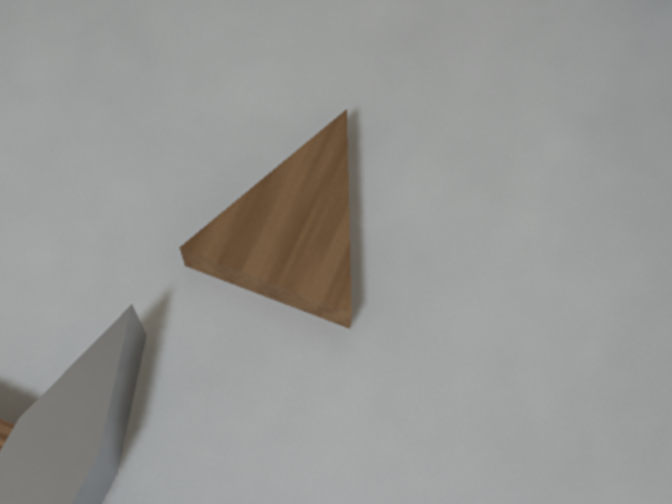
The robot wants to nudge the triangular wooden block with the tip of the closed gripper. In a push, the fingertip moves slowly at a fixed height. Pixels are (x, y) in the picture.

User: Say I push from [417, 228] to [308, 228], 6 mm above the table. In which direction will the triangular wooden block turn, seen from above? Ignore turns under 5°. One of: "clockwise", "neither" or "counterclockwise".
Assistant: neither
